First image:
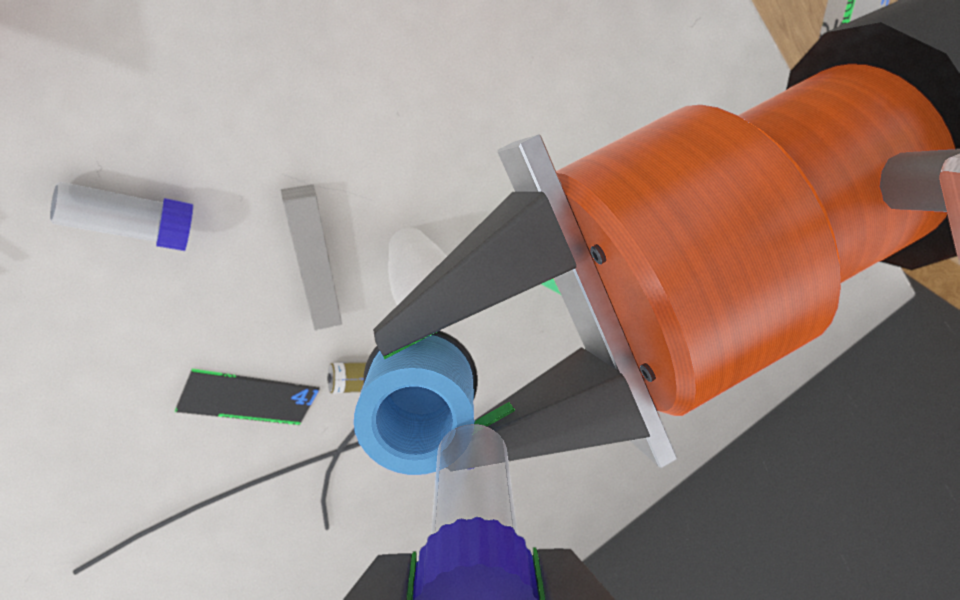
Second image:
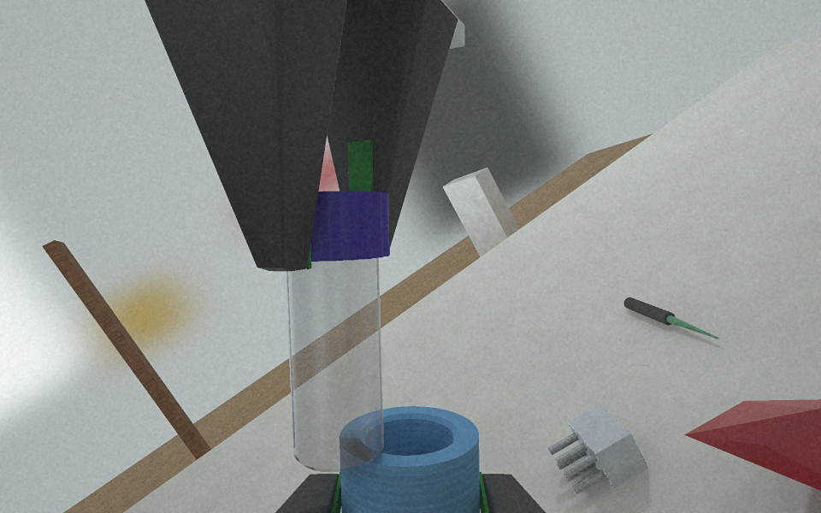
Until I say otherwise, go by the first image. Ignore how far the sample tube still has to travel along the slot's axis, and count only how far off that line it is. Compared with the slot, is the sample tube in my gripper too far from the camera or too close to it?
It's too far from the camera.
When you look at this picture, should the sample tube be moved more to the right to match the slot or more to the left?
left
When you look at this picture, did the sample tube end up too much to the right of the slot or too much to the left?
right
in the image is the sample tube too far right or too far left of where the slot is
too far right
